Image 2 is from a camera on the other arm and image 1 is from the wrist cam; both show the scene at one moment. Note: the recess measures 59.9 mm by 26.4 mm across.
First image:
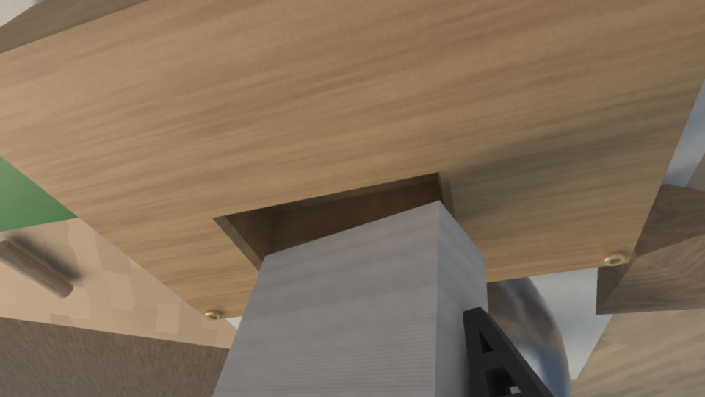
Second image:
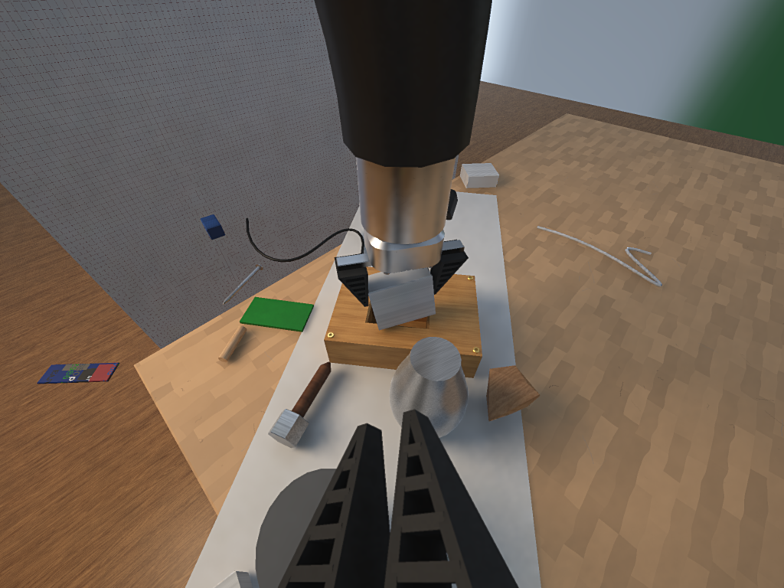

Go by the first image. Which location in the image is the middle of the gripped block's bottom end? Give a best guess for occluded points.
(365, 254)
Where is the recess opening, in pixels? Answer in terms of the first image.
(339, 231)
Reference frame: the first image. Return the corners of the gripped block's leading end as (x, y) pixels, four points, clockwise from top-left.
(269, 254), (437, 200), (479, 253), (317, 289)
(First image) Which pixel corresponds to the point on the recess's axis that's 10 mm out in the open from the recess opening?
(338, 260)
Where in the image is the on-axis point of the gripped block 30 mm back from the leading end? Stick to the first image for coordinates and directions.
(346, 365)
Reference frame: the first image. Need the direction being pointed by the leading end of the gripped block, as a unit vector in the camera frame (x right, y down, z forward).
[0.17, -0.74, 0.65]
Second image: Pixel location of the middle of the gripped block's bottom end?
(404, 313)
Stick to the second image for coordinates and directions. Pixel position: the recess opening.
(398, 314)
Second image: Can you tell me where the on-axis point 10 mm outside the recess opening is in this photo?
(398, 307)
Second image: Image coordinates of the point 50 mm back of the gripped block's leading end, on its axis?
(397, 277)
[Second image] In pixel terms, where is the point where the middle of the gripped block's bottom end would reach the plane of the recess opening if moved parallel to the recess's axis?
(404, 317)
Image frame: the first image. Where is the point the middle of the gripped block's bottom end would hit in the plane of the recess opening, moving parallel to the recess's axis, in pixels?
(365, 235)
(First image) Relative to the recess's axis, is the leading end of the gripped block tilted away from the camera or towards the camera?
Towards
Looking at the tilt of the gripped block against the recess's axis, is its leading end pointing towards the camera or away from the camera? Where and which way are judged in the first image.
Towards
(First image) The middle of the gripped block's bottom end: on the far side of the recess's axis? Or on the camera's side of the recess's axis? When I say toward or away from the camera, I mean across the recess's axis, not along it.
Far side
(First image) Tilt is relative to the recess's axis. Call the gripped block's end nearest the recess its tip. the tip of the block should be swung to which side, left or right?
left
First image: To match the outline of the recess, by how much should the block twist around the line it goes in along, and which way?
Clockwise, 20°.
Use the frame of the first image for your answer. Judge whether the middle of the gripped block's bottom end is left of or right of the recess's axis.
Right
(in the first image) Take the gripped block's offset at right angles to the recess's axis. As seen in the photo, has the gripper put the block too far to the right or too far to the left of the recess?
It has put it too far to the right.
